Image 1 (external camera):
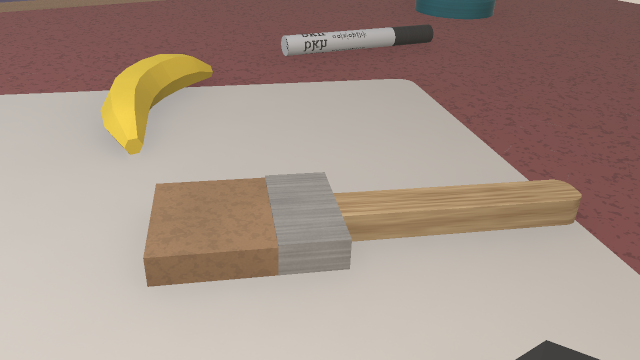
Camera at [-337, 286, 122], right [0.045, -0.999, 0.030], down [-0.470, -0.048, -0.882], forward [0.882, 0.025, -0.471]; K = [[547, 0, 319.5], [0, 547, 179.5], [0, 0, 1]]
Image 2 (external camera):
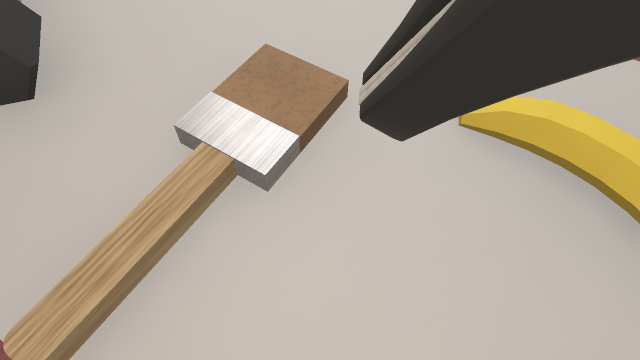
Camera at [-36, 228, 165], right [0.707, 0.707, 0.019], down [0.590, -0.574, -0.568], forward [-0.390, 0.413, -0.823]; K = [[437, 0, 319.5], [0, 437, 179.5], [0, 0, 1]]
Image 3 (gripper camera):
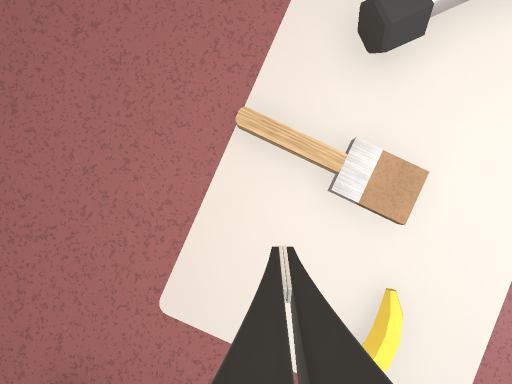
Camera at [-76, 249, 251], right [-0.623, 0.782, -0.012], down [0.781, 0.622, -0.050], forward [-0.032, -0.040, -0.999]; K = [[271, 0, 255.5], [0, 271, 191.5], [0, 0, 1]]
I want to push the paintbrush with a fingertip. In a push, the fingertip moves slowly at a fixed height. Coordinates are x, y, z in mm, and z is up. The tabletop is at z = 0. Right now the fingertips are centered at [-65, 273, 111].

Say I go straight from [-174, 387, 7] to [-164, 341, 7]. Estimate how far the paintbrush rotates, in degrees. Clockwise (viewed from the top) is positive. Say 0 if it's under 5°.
0
